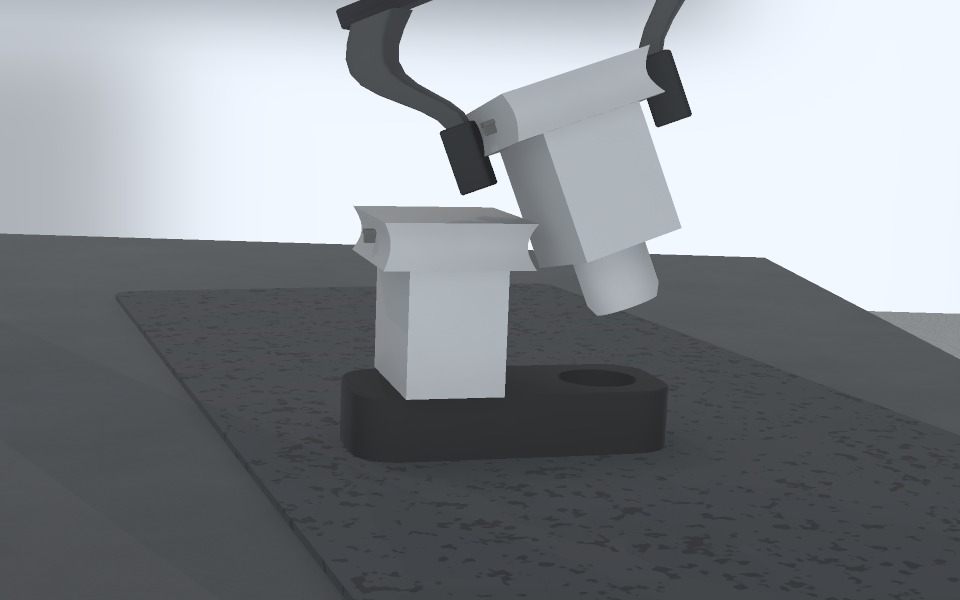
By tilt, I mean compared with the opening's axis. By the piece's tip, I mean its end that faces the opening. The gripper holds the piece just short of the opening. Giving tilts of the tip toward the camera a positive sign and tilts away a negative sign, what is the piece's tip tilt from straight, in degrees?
+2°
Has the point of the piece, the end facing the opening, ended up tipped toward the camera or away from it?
Toward the camera
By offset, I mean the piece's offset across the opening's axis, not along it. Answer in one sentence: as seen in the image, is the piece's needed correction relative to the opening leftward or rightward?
Its needed correction is leftward.
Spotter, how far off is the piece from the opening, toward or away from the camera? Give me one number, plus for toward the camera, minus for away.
+24 mm
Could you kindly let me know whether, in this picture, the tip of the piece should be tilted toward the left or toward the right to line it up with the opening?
The tip should be tilted toward the left.
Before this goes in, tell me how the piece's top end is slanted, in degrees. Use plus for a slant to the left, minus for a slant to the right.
+22°
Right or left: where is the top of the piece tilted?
left
